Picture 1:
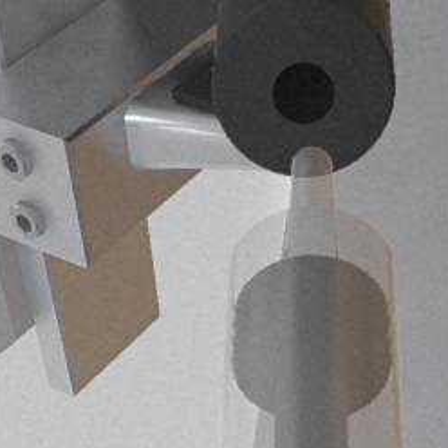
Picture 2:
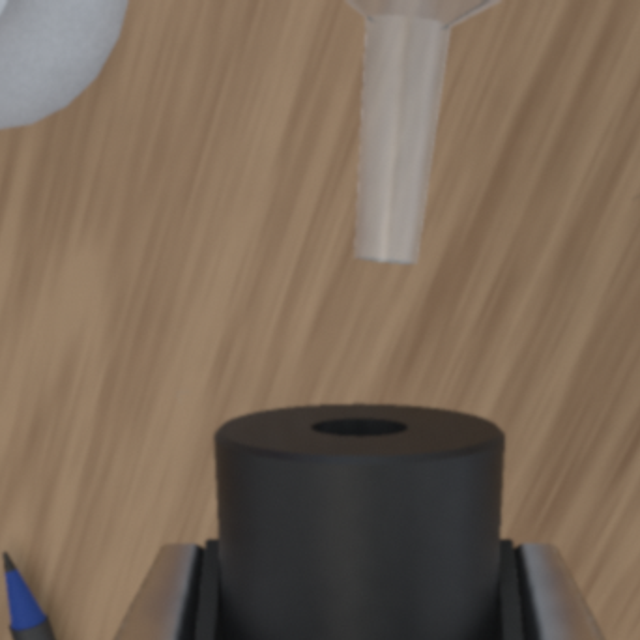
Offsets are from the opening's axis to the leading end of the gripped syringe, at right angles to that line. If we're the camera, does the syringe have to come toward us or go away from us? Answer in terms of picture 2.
toward us

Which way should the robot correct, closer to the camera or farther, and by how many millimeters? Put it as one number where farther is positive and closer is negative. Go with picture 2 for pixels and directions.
-0.9 mm

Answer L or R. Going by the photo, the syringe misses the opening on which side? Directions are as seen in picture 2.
R

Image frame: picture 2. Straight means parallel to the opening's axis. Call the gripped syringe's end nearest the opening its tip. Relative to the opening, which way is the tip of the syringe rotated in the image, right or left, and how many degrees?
Left, 5 degrees
